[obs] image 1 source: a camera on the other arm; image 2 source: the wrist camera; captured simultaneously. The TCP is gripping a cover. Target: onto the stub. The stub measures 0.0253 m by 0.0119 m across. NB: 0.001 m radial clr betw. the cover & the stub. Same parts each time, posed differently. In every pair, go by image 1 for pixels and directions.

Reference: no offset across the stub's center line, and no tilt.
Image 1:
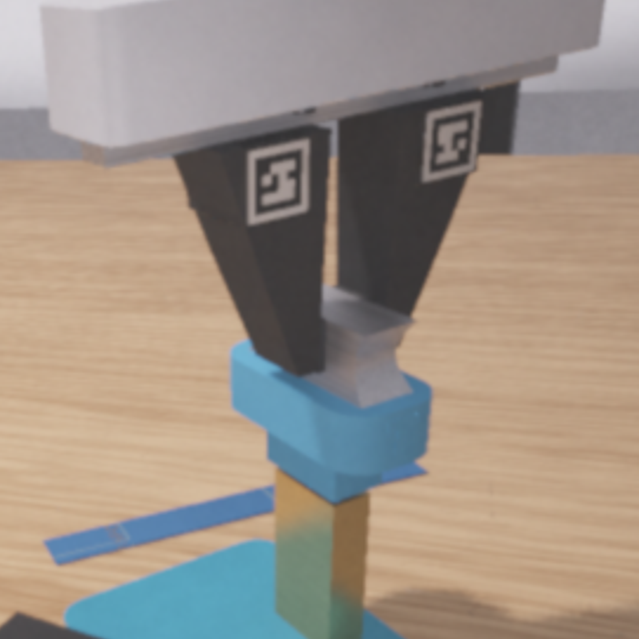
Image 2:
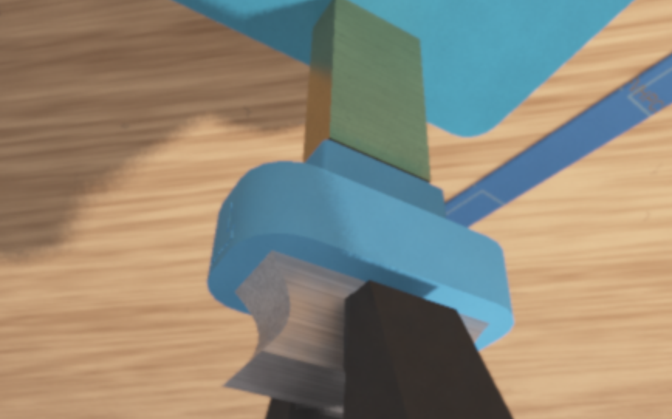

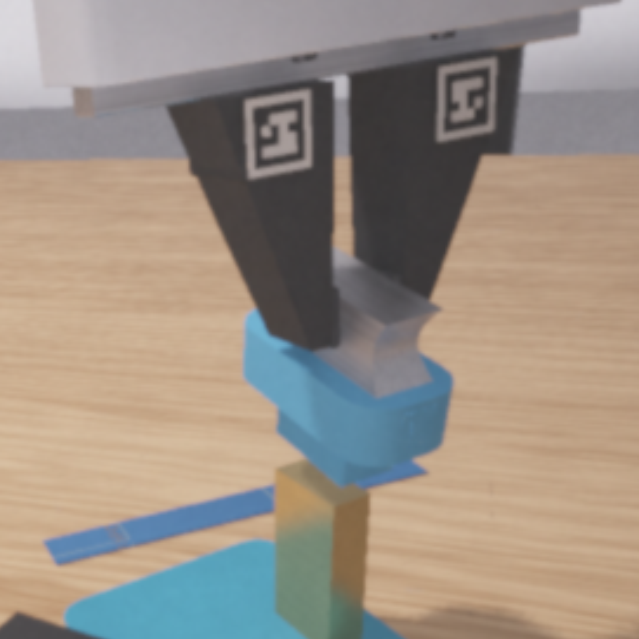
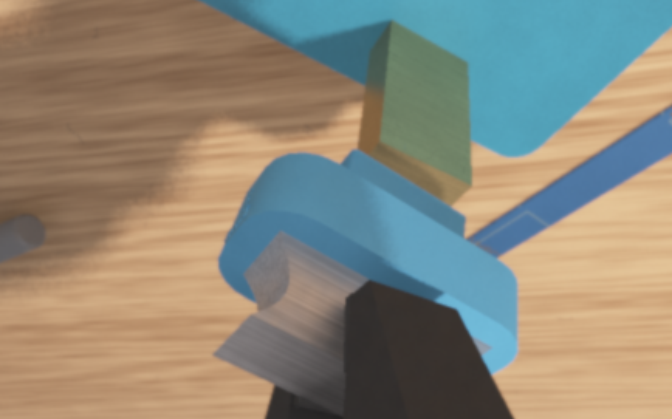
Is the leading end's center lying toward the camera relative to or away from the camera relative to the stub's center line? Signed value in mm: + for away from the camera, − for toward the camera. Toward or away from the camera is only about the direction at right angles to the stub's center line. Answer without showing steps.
-6.1
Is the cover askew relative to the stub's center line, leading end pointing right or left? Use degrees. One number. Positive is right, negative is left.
-3
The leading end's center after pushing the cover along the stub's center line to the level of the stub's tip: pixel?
[330, 492]

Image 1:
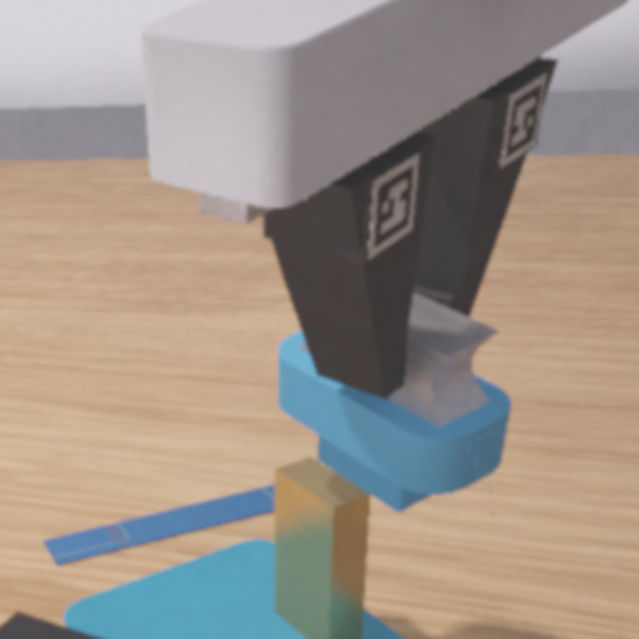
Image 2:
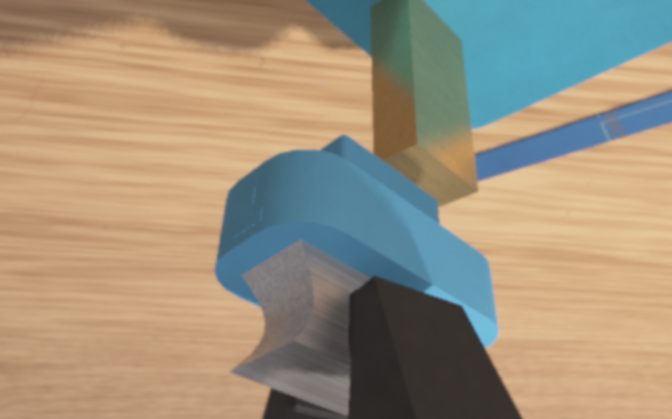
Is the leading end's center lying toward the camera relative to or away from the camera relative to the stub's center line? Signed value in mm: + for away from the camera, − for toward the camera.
-9.4
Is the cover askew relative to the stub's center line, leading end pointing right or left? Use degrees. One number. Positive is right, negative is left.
-1
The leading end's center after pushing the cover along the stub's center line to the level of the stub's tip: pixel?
[377, 500]

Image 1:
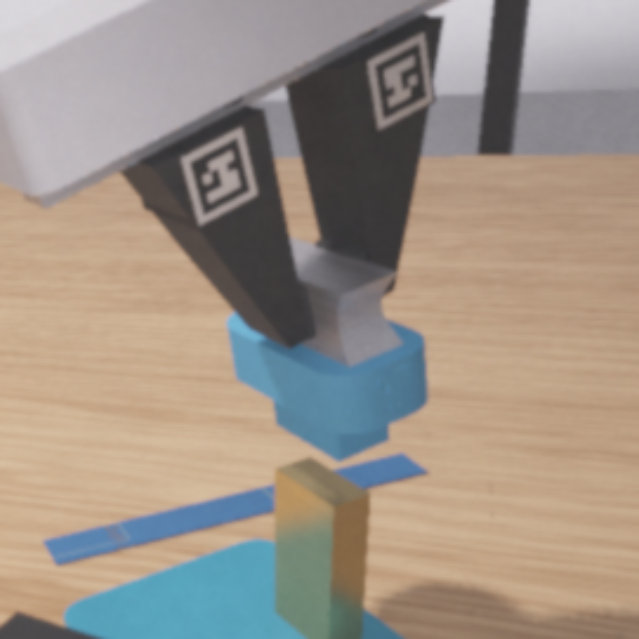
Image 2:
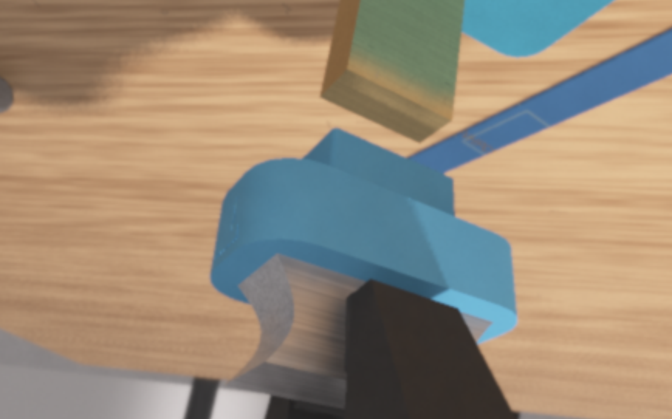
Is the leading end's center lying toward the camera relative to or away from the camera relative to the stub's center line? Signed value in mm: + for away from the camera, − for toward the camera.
3.9
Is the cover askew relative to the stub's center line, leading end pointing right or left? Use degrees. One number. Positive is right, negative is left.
8
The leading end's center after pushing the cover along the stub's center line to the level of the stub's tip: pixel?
[329, 473]

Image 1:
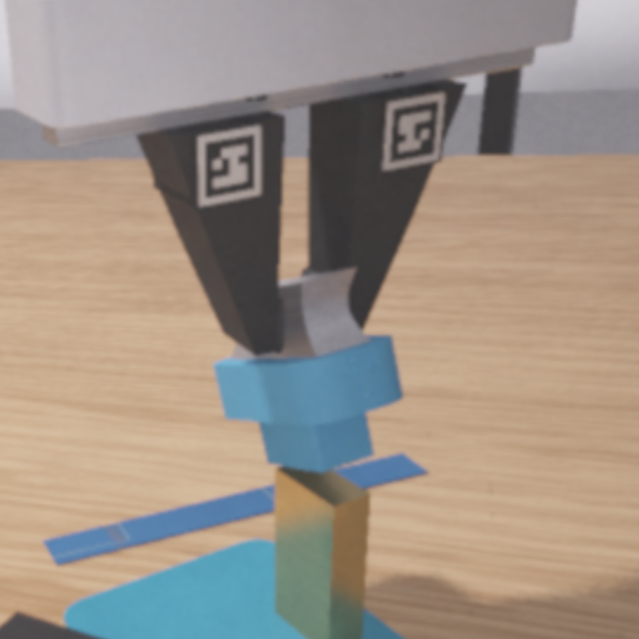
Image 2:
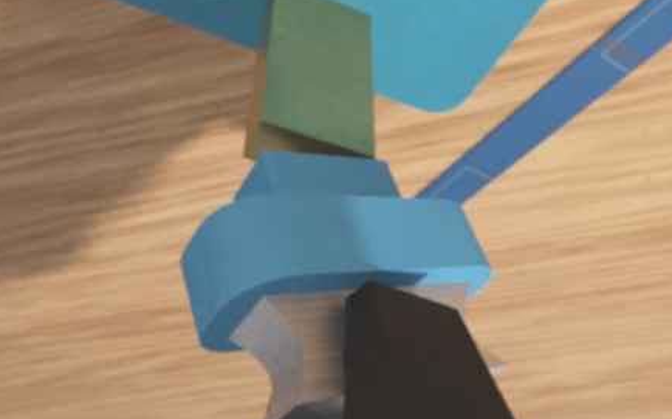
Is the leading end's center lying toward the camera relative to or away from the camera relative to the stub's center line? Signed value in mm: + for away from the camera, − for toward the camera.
-0.3
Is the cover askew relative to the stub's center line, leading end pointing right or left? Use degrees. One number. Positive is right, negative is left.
13
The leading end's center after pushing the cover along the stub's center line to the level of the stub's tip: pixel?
[318, 481]

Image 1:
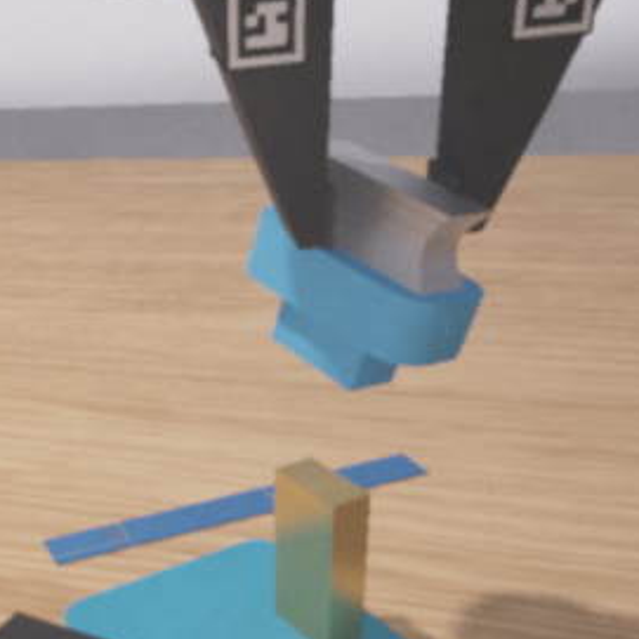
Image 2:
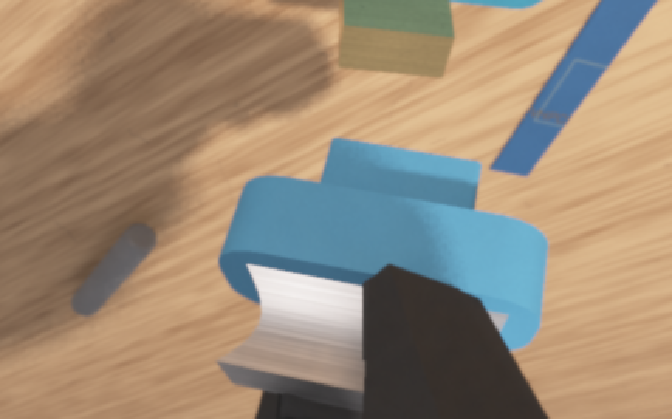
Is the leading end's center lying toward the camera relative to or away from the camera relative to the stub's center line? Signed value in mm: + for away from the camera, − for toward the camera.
2.2
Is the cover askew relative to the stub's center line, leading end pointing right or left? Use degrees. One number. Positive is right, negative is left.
-15
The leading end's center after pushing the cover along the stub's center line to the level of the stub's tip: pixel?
[326, 476]
